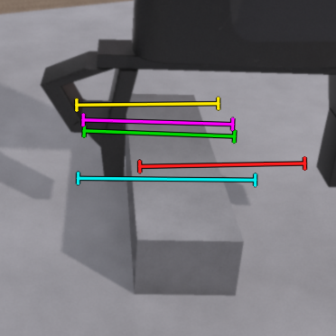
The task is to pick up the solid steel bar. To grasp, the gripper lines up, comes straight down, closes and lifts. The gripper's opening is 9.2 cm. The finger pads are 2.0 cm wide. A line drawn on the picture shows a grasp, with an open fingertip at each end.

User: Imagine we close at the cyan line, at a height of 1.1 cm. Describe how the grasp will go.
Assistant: It's held firmly, and lifts cleanly.
